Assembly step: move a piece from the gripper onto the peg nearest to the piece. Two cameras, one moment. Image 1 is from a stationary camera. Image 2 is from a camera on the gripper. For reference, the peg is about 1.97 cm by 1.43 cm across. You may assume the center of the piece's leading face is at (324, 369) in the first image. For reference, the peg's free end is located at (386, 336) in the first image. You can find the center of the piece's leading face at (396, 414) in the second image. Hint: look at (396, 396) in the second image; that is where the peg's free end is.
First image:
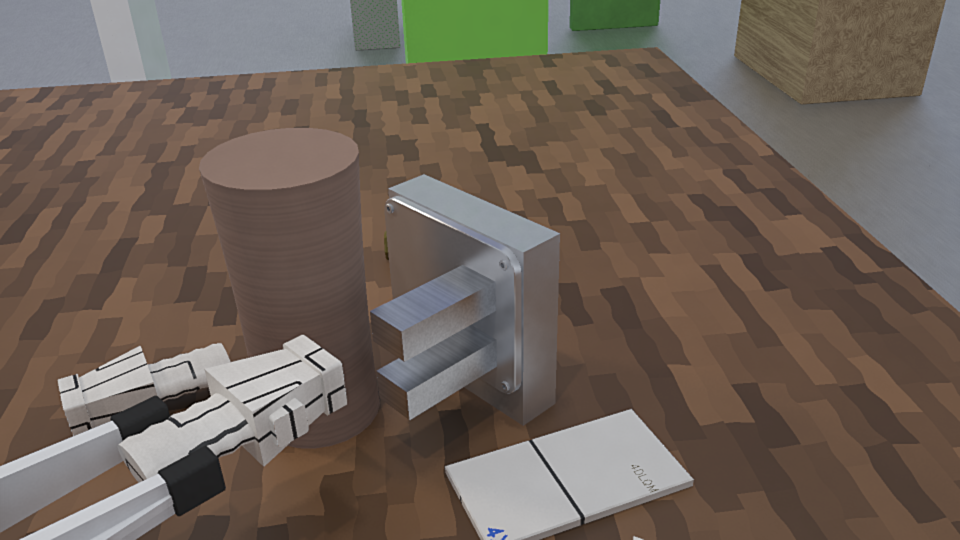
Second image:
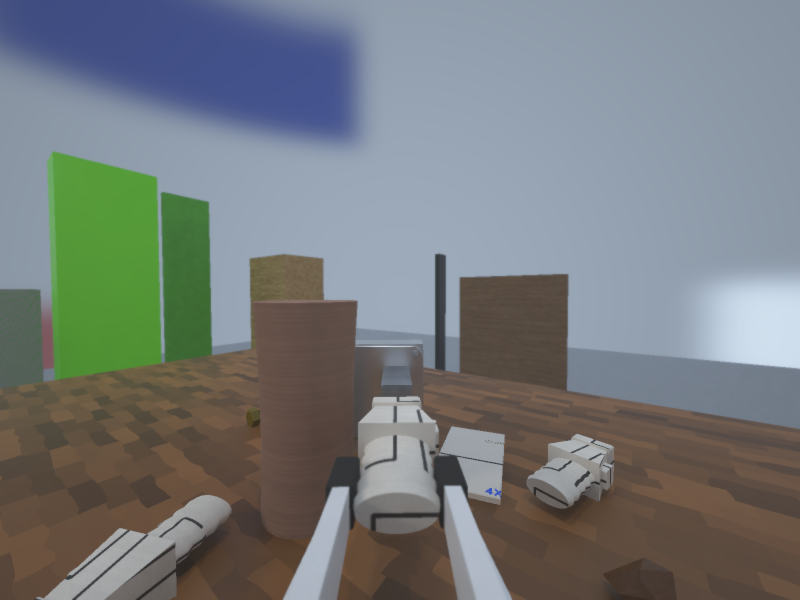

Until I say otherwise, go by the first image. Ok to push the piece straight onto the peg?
Yes. It's lined up and straight, so guide it straight on.
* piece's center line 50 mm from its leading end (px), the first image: (199, 435)
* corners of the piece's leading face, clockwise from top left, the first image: (302, 333), (342, 362), (348, 405), (309, 375)
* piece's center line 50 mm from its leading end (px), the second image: (396, 469)
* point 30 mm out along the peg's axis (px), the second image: (396, 415)
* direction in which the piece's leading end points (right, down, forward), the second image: [-0.01, -0.03, 1.00]
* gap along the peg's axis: 28.9 mm
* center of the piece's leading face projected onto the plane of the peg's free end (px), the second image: (396, 396)
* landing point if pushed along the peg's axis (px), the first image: (386, 336)
